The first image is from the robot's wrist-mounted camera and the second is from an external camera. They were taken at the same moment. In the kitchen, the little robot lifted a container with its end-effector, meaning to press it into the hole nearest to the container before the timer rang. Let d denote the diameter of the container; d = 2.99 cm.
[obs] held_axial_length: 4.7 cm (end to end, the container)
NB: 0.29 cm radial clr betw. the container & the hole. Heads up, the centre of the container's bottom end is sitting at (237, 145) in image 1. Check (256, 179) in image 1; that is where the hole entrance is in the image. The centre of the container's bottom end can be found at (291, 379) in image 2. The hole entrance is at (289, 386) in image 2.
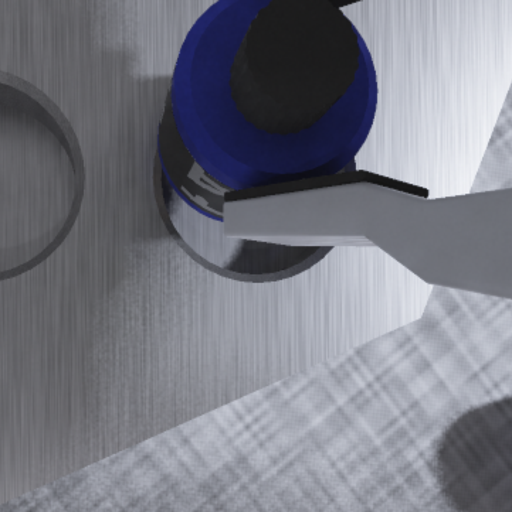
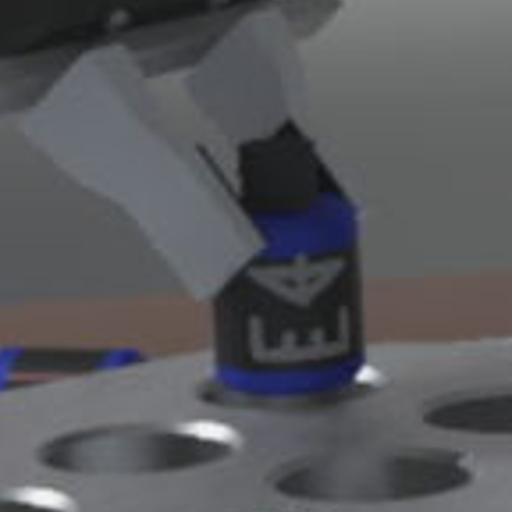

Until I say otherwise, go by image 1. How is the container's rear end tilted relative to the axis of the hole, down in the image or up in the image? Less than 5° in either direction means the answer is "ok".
ok
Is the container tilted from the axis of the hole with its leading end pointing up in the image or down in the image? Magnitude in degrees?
Down, 1°
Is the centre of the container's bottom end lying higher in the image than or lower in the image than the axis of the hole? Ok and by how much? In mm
Higher, 5.5 mm
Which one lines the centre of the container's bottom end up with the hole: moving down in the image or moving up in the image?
Down
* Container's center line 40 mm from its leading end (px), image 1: (290, 69)
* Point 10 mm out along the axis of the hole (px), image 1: (268, 167)
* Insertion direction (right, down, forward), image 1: [-0.13, 0.00, 0.99]
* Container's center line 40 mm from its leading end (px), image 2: (278, 177)
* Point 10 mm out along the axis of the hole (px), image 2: (286, 336)
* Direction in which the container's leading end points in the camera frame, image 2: [0.06, 0.94, 0.35]
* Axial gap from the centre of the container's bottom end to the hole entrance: 2.9 mm
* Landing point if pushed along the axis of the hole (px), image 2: (292, 394)
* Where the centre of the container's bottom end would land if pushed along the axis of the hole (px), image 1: (234, 149)
